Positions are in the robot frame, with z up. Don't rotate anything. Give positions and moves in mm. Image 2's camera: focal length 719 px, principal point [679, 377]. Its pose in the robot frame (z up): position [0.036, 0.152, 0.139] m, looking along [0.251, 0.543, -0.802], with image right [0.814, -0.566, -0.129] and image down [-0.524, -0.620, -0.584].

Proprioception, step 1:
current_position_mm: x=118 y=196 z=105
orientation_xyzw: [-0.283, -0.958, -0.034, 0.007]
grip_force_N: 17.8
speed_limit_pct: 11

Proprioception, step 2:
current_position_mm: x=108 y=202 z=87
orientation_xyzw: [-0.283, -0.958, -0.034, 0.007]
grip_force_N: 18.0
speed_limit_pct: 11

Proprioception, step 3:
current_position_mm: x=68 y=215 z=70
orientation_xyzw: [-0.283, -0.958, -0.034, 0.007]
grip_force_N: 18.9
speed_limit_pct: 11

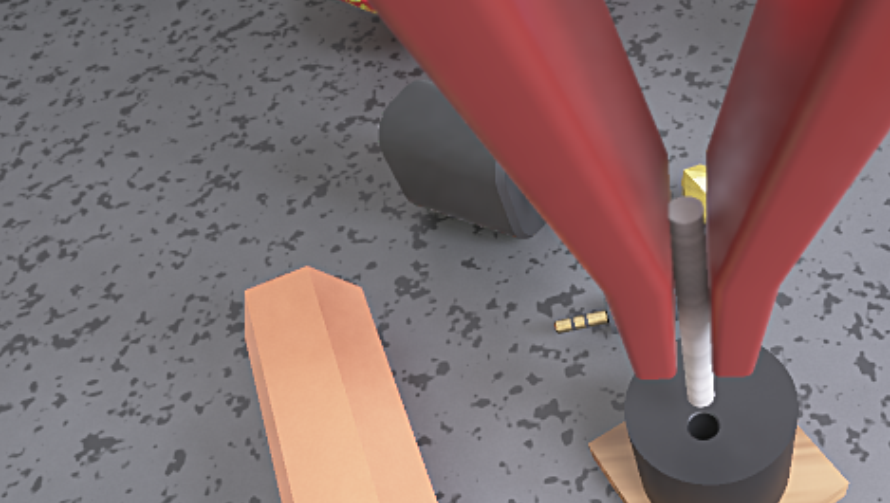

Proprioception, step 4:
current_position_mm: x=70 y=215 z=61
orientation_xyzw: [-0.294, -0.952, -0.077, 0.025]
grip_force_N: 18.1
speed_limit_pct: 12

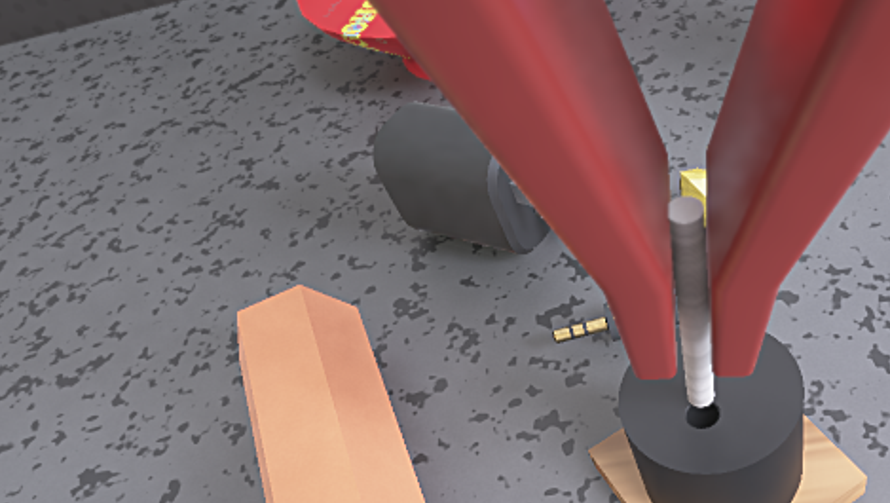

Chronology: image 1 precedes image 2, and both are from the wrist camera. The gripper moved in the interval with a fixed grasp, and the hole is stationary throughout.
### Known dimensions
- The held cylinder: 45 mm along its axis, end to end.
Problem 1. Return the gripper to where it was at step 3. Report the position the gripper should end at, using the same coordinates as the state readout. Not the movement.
x=68 y=215 z=70
